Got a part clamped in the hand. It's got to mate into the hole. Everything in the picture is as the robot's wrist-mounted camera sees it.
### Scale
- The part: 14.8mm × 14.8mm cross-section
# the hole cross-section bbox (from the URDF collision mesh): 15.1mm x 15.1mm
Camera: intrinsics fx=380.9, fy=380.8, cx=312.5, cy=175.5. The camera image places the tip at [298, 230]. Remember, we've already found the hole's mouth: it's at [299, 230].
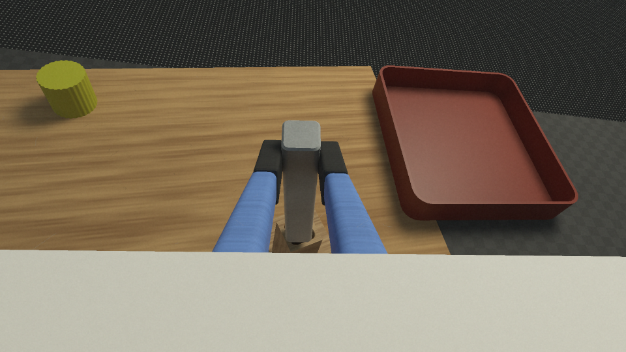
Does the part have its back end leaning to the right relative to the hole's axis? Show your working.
Tip at [298, 230]
50 mm back along its center line: [299, 185]
If it were straight, that would be at [311, 182]
The difference has a component of 10.7 px to the left
At about 2.14 px/mm, that's 10.7 / 2.14 = 5.0 mm
Its back end leans asin(5.0 / 50) = 6° that way, so its tip points to the right
=> no

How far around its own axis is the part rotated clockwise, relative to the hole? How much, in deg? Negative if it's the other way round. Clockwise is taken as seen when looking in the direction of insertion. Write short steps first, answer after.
Across its tip, its midline runs from [287, 230] to [310, 230]
Matched to the hole, that would run from [288, 235] to [309, 226]
So it's rolled about 26° clockwise
=> 26

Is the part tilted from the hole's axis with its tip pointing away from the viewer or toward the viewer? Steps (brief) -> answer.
Tip at [298, 230]
50 mm back along its center line: [299, 185]
If it were straight, that would be at [311, 182]
The difference has a component of 6.0 px toward the viewer
At about 1.76 px/mm, that's 6.0 / 1.76 = 3.4 mm
Its back end leans asin(3.4 / 50) = 4° that way, so its tip points away from the viewer
=> away

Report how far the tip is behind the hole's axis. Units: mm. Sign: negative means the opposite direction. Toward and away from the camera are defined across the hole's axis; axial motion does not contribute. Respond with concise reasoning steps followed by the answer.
Tip at [298, 230], hole at [299, 230]
Gap along the axis ≈ 5.4 mm
Pushed straight in, it lands at [297, 234]
Its miss has a component of 4.3 px toward the viewer
Scale that way ≈ 1.53 px/mm
Offset = 4.3 / 1.53 = 2.8 mm
=> -2.8
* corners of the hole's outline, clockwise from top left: [282, 224], [305, 216], [316, 237], [293, 246]
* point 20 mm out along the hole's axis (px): [304, 214]
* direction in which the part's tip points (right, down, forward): [-0.04, 0.54, 0.84]
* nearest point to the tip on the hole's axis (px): [300, 226]
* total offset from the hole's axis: 2.9 mm
